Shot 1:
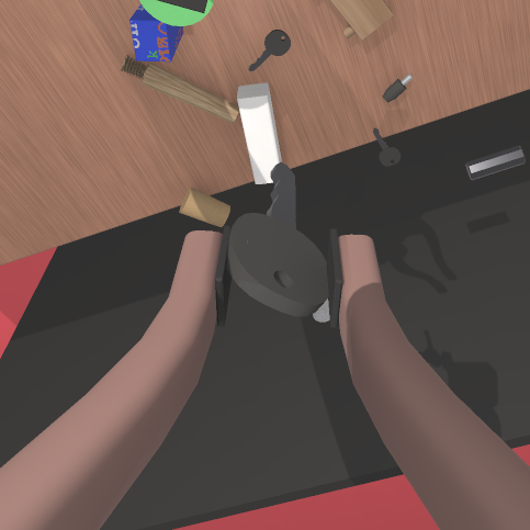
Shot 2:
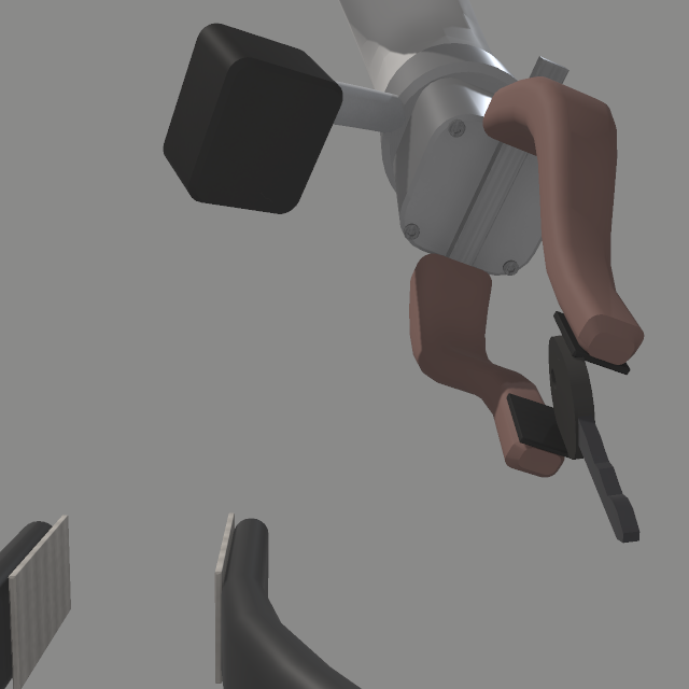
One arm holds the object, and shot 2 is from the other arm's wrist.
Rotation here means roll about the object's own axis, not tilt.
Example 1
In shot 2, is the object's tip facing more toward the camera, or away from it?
toward

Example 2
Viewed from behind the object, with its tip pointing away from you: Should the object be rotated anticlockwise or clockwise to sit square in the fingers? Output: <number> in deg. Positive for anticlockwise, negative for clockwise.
31

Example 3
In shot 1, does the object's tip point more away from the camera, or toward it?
away

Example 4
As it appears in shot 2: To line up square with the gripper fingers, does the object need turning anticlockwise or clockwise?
clockwise
